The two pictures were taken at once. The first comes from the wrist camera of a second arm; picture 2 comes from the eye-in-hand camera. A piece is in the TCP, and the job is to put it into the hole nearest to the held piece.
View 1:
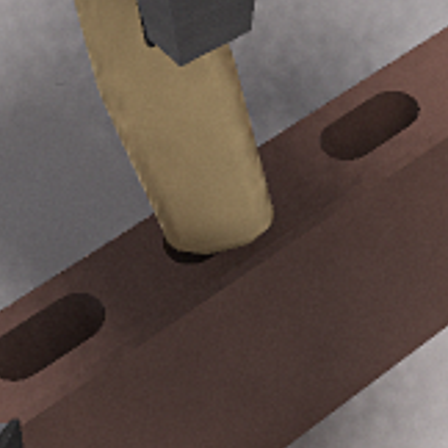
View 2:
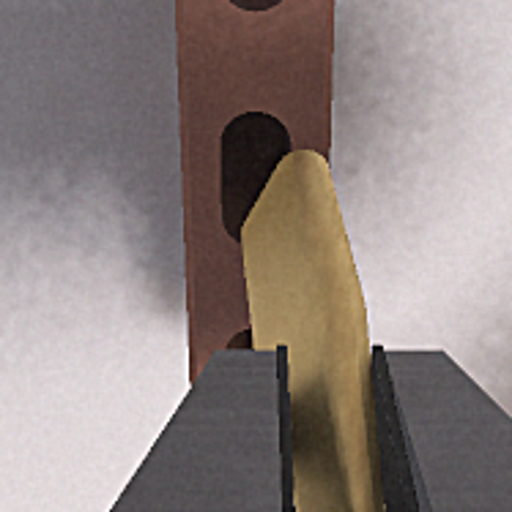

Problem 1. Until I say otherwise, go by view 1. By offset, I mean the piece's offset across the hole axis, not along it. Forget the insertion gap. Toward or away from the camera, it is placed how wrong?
Too much toward the camera

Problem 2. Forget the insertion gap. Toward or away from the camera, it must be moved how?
Away from the camera

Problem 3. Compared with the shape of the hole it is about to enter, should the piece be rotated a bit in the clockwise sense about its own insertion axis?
No

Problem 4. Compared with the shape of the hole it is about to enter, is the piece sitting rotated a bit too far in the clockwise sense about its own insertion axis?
Yes

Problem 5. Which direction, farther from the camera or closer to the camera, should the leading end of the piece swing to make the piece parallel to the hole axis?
Closer

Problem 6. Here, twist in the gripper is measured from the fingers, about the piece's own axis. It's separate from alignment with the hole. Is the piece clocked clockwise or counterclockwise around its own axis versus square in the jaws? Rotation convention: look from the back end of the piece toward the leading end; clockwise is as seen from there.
Clockwise

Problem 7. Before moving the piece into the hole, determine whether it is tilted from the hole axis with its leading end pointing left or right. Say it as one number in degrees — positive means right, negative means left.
4

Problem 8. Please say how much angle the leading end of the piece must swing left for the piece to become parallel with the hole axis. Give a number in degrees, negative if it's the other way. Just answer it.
4
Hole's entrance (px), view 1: x=217, y=224
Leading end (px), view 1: x=224, y=238
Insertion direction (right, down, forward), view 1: [0.05, 0.46, 0.88]
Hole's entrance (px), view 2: x=255, y=181
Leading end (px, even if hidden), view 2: x=282, y=190
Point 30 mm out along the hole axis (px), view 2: x=254, y=280
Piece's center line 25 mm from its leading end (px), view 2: x=301, y=292
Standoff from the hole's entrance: 0.6 mm
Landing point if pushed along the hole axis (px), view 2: x=282, y=188
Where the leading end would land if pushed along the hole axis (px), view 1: x=225, y=240
